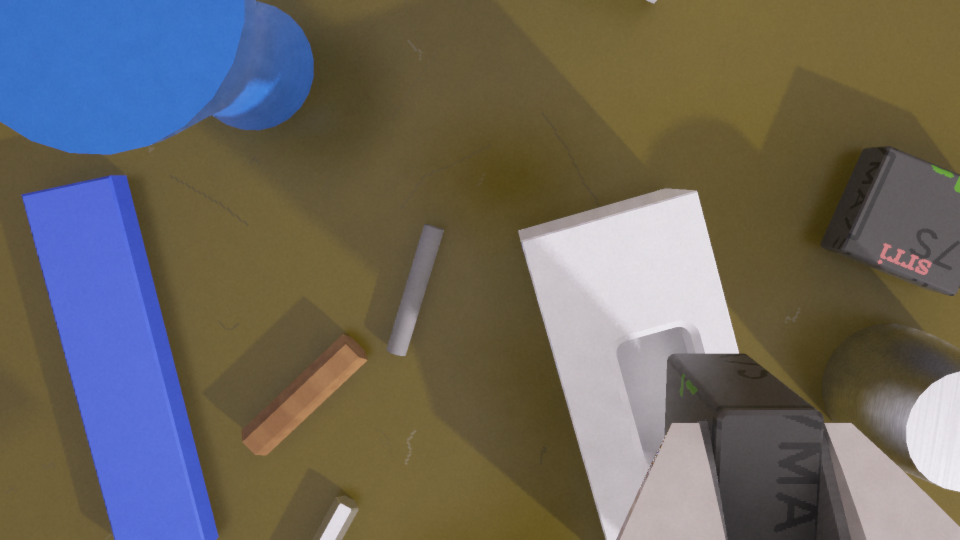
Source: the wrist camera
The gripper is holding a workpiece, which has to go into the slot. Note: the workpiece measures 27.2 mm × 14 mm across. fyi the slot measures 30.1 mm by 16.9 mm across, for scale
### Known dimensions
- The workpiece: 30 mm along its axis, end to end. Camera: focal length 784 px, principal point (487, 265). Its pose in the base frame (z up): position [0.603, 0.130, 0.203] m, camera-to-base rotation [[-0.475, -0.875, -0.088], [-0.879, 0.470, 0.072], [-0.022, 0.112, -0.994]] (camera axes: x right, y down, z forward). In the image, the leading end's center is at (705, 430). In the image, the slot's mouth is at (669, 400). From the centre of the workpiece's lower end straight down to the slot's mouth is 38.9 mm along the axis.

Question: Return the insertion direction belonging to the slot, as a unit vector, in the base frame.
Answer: [0.00, 0.00, -1.00]

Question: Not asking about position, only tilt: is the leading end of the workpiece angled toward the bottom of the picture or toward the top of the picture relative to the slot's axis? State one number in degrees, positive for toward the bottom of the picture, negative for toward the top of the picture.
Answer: -2

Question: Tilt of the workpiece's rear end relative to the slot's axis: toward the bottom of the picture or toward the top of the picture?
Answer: Down

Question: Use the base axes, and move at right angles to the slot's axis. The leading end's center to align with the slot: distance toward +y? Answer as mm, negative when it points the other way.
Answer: 0.9

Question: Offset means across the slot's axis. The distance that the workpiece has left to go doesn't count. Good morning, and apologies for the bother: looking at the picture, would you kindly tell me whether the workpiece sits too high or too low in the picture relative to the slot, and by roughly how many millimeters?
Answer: Too high, by 6.0 mm

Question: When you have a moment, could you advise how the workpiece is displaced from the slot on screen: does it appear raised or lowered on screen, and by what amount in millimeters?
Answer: Raised, 6.0 mm
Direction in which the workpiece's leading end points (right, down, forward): [0.00, -0.15, 0.99]

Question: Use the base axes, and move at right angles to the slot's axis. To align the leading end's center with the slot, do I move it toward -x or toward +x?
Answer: -x
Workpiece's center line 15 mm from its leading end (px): (732, 465)
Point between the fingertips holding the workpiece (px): (742, 441)

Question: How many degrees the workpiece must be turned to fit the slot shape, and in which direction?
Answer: 16° counterclockwise

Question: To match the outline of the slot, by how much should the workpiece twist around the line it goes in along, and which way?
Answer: Anticlockwise, 16°.
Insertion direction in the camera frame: [0.02, -0.11, 0.99]
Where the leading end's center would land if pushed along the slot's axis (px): (660, 373)
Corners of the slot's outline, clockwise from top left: (614, 346), (689, 325), (723, 453), (649, 473)

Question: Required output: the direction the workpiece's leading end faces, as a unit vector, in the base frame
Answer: [0.04, 0.00, -1.00]
